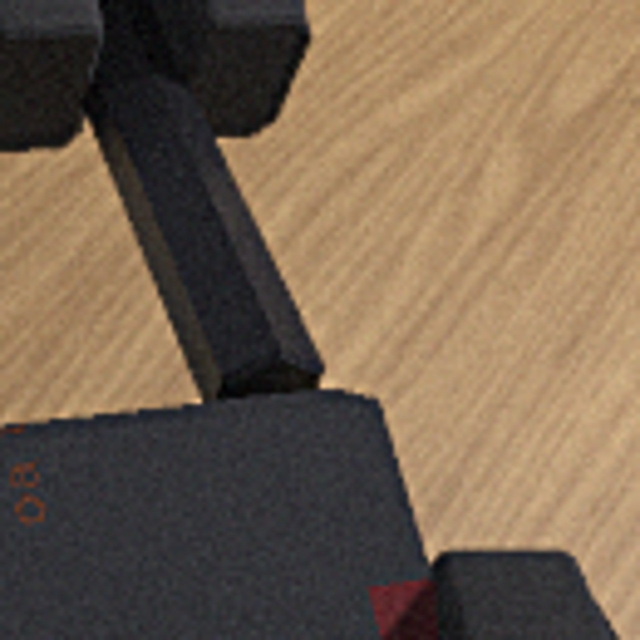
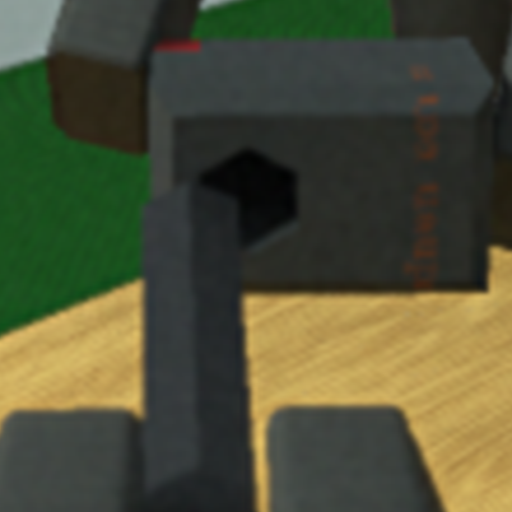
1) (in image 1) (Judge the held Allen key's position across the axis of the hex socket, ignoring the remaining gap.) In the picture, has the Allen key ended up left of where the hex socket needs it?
No

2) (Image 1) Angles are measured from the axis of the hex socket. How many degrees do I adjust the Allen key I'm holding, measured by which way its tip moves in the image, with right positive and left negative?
-7°

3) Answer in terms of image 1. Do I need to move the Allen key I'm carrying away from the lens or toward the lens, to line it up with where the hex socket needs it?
I need to move it toward the lens.

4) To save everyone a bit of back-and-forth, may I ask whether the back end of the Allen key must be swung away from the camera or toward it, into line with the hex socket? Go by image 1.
Toward

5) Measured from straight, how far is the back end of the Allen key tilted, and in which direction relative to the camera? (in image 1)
16°, away from the camera

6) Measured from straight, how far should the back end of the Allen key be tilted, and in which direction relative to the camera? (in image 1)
16°, toward the camera
